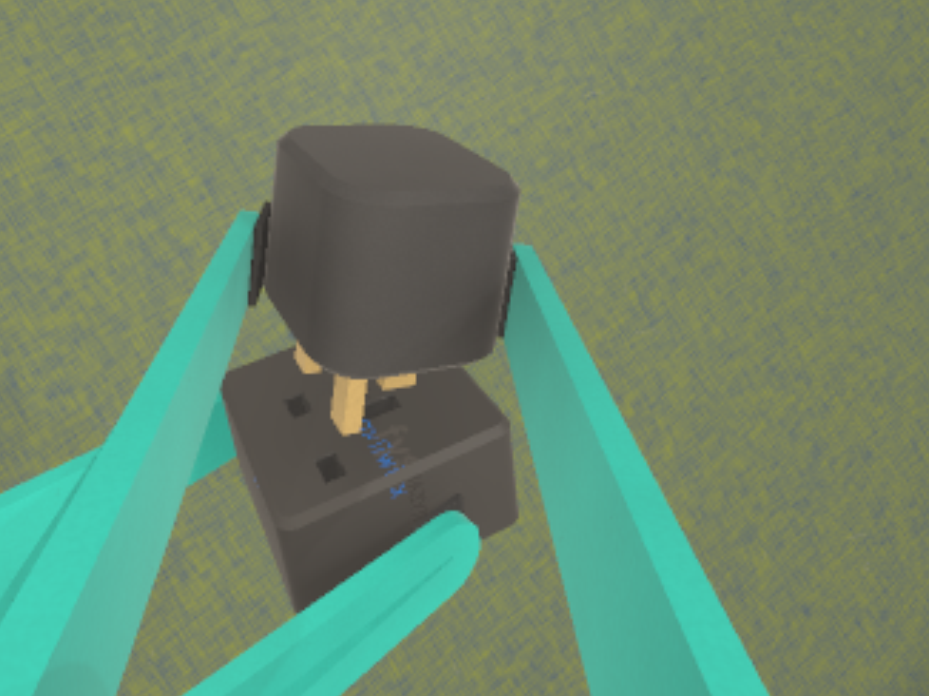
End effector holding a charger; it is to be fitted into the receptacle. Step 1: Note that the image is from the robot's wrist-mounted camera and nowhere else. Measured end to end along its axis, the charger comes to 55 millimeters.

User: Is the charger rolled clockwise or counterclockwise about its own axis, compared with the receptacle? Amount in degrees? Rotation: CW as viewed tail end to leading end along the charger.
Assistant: 1° counterclockwise

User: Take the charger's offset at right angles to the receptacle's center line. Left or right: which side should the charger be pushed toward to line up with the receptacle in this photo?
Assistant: left

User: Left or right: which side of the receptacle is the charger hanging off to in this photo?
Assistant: right

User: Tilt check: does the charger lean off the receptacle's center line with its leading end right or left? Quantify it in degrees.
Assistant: 15° left

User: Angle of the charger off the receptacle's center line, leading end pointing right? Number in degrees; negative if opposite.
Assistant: -15

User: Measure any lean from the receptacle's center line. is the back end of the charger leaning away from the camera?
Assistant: yes

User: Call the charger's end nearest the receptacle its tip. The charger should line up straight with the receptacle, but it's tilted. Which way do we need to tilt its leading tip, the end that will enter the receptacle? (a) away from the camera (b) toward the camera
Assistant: a

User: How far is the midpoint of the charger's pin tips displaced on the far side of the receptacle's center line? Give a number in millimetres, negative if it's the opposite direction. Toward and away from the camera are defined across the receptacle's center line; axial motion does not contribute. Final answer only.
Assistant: -7

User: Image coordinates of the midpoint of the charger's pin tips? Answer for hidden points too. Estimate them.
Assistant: (364, 388)

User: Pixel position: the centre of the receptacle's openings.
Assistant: (350, 418)

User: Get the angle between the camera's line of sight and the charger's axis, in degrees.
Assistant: 57

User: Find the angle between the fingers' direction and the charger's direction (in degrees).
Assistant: 90

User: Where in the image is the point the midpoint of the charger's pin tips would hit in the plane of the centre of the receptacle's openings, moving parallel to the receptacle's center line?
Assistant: (372, 435)

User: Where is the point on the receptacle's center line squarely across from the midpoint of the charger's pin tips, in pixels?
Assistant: (342, 373)
